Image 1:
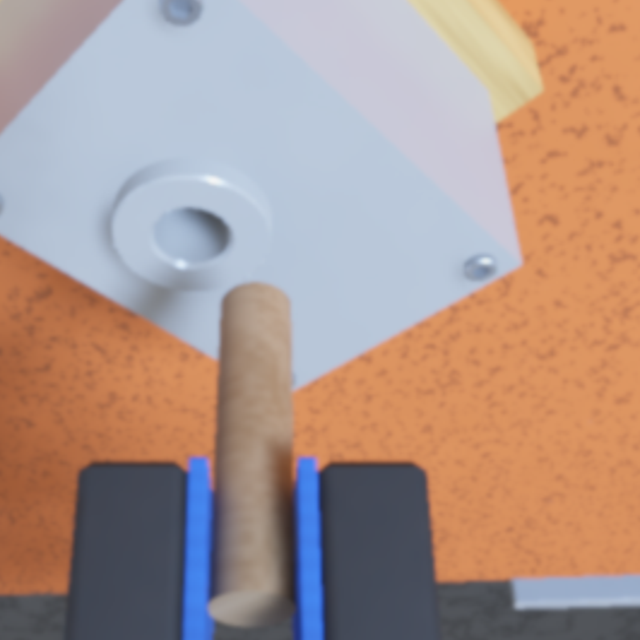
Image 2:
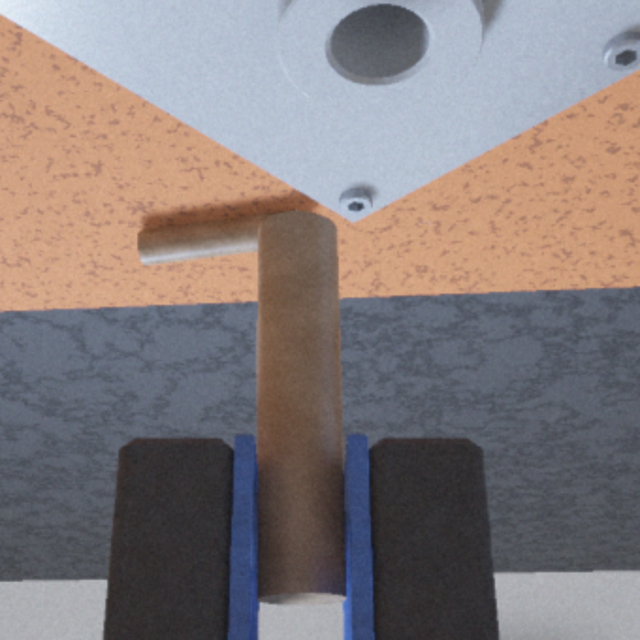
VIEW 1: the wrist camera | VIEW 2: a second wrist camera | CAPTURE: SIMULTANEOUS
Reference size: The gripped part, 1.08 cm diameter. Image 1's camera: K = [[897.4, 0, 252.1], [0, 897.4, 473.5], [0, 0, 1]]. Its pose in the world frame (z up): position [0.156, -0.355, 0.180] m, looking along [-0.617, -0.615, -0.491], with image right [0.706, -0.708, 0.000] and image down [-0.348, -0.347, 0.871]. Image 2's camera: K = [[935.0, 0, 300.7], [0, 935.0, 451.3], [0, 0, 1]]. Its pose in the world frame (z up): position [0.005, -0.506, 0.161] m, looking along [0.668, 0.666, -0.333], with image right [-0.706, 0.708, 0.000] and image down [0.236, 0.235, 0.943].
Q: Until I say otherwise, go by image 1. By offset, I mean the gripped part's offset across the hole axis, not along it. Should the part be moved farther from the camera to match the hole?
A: Yes

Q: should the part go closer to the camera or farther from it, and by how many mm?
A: farther from the camera, 10 mm

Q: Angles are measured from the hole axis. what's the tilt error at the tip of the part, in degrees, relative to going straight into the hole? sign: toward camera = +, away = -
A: -3°

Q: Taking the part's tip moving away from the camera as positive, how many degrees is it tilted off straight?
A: 3°

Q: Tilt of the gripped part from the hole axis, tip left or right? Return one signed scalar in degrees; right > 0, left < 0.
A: 1

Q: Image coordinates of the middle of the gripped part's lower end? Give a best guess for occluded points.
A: (255,307)

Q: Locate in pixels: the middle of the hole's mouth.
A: (191,239)

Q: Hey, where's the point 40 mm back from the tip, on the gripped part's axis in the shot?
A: (252,542)

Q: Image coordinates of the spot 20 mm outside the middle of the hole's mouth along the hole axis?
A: (187,331)

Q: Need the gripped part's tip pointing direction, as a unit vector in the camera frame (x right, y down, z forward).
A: [0.01, -0.85, 0.53]

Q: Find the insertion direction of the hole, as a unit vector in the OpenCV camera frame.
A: [0.00, -0.87, 0.49]

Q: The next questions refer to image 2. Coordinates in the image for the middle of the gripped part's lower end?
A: (297,232)

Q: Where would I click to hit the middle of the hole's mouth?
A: (379,47)

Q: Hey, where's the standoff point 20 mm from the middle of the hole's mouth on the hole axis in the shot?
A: (384,173)

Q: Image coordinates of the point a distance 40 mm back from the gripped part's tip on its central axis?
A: (301,524)

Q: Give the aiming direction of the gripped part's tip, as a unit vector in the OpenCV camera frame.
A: [-0.01, -0.96, 0.29]

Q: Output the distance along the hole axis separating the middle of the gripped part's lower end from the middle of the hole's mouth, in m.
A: 0.023 m

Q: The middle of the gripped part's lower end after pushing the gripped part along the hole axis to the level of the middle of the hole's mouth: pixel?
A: (297,94)

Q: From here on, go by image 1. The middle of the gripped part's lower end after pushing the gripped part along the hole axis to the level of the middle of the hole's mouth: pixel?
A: (255,199)

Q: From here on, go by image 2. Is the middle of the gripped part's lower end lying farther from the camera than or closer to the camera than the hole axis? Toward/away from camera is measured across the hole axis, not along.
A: Farther
